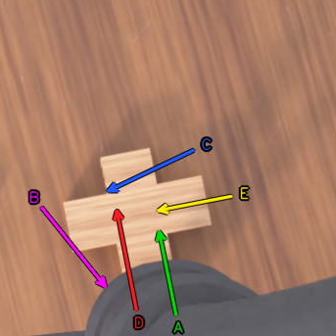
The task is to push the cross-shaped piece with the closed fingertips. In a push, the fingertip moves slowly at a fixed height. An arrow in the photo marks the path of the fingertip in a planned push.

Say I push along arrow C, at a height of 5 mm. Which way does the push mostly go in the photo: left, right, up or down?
left

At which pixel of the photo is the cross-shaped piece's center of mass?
(136, 214)

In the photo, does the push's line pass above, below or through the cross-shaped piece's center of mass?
Above it

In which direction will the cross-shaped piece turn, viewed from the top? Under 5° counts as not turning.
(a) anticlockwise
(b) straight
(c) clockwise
a
